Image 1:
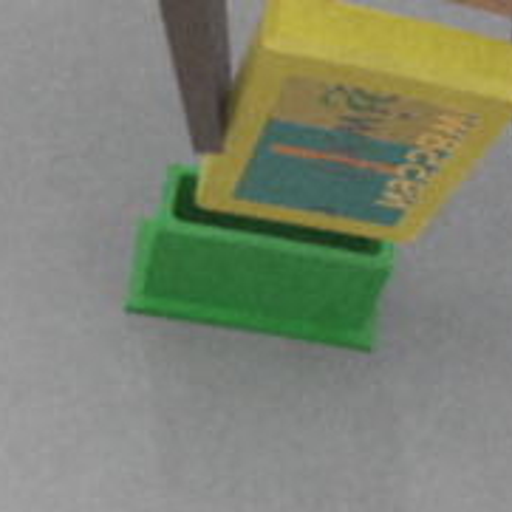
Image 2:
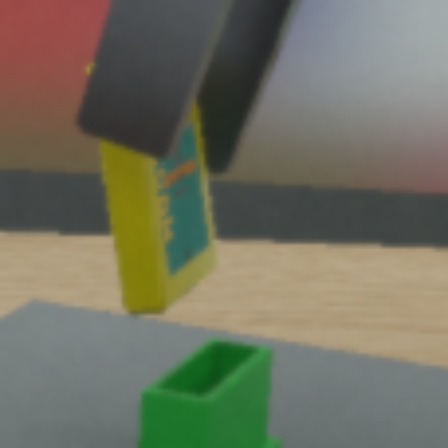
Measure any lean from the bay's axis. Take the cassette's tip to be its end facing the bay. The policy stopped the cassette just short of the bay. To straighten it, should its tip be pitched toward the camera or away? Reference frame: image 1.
Its tip should be pitched toward the camera.
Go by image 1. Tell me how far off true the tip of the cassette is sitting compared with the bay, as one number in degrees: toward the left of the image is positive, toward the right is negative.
4°
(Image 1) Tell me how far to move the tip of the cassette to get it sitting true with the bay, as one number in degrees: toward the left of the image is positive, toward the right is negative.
-4°
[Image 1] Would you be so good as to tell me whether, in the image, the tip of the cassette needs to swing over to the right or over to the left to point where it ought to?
It needs to swing 4° over to the right.
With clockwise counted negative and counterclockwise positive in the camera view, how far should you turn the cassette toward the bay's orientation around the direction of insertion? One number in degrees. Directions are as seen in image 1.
-2°
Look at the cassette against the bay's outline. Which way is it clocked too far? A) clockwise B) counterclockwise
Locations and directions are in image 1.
B
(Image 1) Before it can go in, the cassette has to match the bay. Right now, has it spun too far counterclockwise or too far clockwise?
counterclockwise
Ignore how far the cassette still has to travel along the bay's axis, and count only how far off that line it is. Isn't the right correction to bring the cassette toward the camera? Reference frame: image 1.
No
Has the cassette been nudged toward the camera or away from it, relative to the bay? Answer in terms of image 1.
Toward it
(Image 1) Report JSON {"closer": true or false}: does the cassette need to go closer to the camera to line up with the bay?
{"closer": false}
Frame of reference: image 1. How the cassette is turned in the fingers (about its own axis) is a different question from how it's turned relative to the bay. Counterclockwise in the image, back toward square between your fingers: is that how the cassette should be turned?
Yes
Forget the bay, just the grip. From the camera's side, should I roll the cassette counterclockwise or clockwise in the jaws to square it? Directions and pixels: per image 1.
counterclockwise
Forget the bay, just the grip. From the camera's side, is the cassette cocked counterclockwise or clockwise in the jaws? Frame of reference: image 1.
clockwise
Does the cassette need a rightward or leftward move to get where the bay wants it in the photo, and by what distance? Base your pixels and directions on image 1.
Leftward, 2.5 mm
